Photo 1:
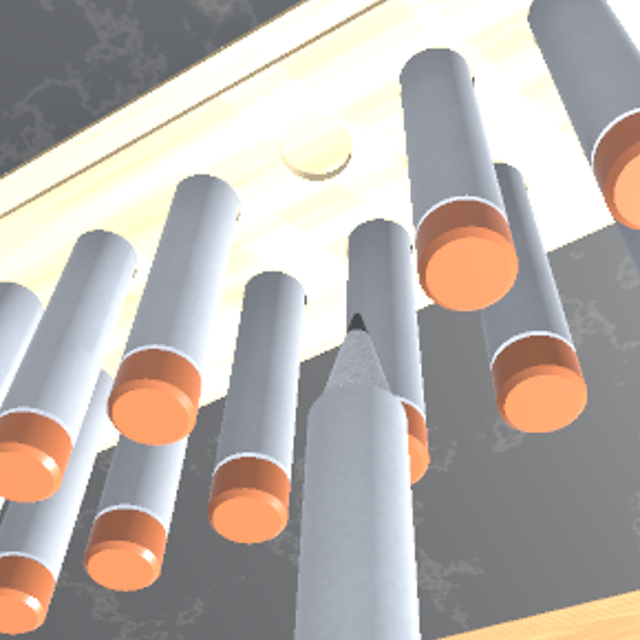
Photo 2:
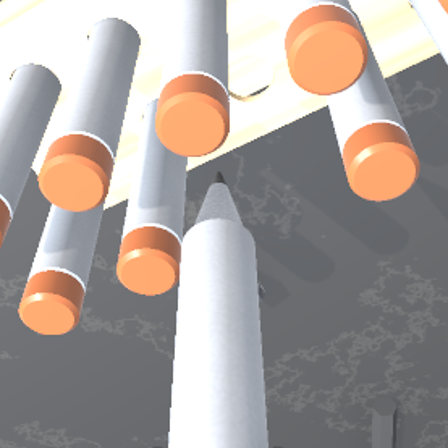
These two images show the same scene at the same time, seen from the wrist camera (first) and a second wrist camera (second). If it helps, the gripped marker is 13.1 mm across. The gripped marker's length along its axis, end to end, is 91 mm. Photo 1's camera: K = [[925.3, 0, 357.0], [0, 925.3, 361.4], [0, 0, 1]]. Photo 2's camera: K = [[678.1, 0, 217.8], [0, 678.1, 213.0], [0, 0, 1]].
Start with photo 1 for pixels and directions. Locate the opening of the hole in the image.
(315, 148)
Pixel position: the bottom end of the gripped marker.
(357, 316)
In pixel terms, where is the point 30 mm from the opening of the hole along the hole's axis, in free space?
(309, 227)
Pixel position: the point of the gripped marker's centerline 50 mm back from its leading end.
(357, 585)
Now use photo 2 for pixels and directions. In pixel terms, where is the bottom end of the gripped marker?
(218, 174)
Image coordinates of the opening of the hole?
(248, 78)
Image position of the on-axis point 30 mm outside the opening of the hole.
(252, 137)
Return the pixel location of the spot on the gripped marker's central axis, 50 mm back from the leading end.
(218, 364)
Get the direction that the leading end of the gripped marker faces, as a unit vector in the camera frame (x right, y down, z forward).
[0.00, -0.61, 0.79]
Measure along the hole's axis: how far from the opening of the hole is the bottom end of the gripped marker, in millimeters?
50.3 mm
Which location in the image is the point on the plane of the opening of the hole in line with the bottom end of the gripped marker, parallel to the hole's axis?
(218, 65)
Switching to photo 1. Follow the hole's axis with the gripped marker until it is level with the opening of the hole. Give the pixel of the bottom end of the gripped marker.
(357, 166)
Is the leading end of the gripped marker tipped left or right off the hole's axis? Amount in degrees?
0°
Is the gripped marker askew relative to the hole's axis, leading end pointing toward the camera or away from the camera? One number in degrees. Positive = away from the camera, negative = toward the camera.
-1
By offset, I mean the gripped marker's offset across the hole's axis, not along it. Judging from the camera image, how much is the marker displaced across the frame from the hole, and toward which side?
8.1 mm toward the right
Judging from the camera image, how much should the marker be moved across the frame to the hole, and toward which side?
8.1 mm toward the left
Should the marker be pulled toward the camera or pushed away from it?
pulled
